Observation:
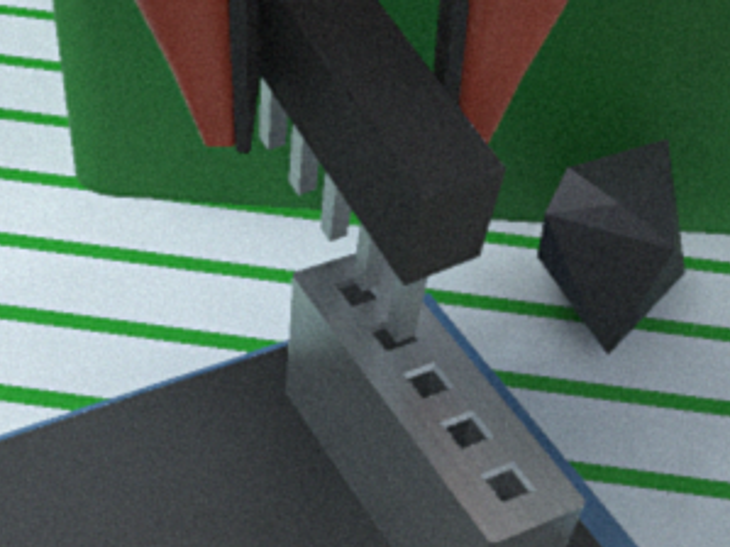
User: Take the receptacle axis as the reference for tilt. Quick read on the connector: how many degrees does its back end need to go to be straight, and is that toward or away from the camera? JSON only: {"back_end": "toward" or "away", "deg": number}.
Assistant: {"back_end": "away", "deg": 9.2}
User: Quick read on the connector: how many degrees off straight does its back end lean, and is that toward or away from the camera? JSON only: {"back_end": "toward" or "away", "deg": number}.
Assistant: {"back_end": "toward", "deg": 9.2}
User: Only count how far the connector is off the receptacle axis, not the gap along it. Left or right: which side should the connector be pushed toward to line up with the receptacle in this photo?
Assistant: right
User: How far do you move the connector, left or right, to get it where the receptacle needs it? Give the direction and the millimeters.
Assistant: 13 mm right
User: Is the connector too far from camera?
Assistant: Yes
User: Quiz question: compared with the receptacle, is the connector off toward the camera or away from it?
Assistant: Away from it
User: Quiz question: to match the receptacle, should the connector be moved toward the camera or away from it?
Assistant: Toward it
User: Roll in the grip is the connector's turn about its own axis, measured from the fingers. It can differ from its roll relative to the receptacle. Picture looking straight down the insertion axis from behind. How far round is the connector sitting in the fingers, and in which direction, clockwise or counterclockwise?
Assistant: 29.8° counterclockwise
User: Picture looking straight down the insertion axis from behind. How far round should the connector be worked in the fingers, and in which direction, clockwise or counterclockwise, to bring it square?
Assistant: 29.8° clockwise
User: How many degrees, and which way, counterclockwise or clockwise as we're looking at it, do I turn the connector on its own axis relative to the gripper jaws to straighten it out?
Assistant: 29.8 degrees clockwise
